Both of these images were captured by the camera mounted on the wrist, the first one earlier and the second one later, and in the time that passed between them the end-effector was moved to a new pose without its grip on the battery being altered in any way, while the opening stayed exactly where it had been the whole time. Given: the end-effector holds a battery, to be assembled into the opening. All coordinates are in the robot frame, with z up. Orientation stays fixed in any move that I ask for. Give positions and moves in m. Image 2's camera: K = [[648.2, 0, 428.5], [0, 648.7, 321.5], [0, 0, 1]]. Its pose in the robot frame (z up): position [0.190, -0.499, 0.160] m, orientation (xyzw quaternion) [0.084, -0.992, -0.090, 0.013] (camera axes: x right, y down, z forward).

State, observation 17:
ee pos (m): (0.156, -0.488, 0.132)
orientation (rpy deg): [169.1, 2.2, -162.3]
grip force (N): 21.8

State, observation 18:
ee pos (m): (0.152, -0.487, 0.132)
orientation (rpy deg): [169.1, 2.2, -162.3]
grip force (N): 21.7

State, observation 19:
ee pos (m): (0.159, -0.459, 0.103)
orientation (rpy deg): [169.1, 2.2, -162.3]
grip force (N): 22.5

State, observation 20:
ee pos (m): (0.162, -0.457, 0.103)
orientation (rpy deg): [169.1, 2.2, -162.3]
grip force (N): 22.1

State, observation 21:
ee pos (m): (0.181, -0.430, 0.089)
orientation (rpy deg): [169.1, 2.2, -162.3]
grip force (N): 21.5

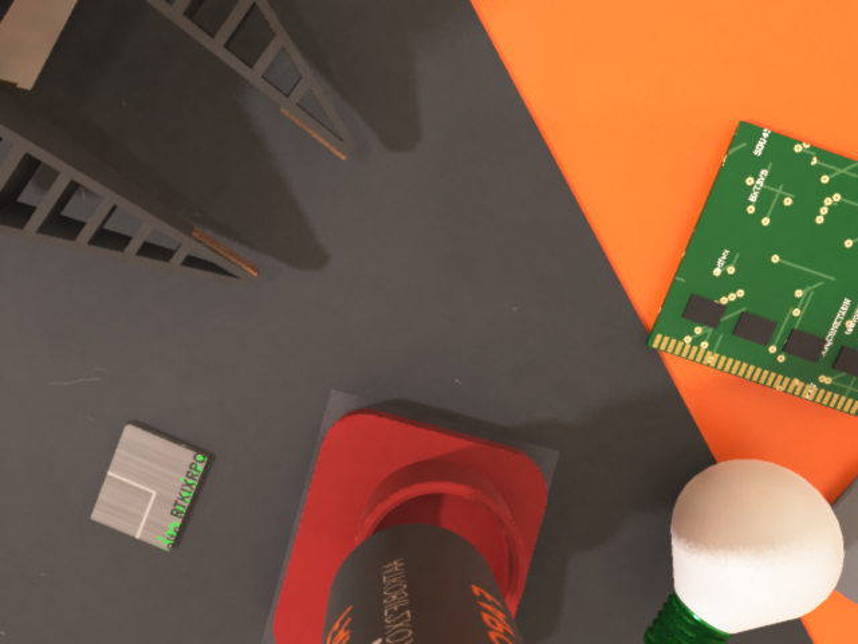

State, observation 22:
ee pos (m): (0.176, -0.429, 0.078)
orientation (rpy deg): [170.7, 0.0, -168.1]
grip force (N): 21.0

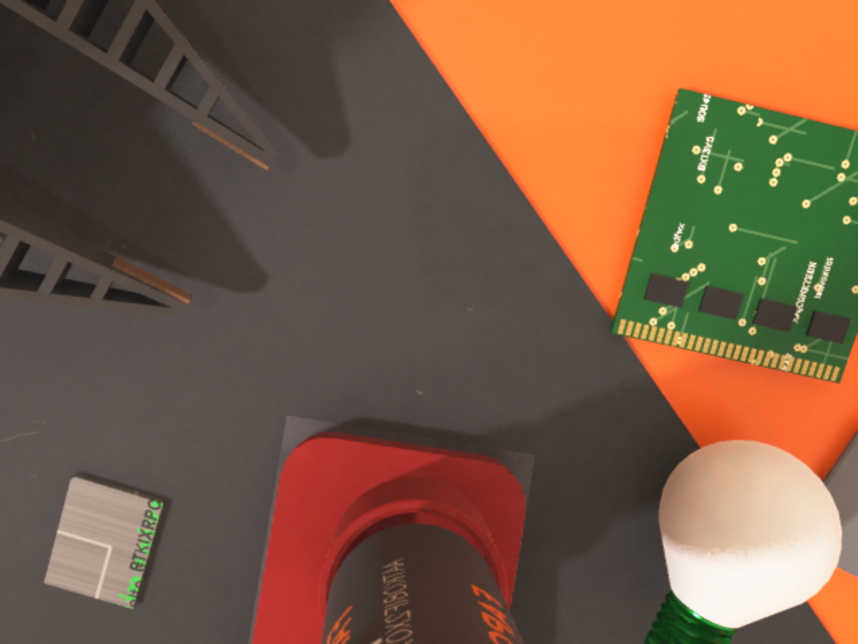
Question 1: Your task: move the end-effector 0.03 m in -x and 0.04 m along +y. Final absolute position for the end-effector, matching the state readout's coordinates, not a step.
(0.146, -0.389, 0.078)

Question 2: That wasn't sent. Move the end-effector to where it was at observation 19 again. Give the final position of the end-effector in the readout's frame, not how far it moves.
(0.159, -0.459, 0.103)

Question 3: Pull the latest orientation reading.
[170.7, 0.0, -168.1]
